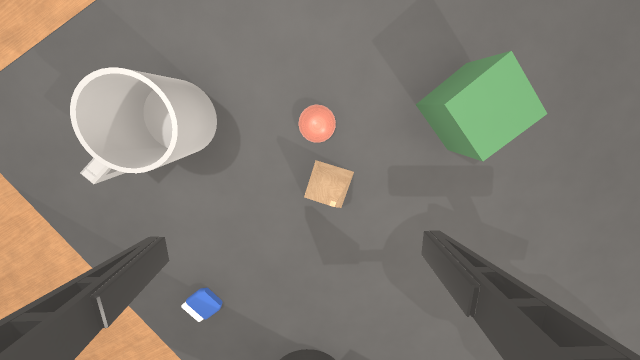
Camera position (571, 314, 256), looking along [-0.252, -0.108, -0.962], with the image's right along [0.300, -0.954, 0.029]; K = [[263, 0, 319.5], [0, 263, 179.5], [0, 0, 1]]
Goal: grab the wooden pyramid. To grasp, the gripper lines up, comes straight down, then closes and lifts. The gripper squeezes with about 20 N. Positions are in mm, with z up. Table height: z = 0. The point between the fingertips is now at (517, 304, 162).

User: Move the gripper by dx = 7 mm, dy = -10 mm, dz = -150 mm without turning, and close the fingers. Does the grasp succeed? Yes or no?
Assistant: No

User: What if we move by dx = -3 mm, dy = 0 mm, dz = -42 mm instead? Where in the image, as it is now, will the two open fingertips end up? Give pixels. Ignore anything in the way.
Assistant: (207, 213) and (389, 209)

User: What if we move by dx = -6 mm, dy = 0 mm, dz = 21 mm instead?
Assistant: (130, 297) and (440, 289)

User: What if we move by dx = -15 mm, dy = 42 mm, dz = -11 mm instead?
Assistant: (76, 241) and (311, 236)
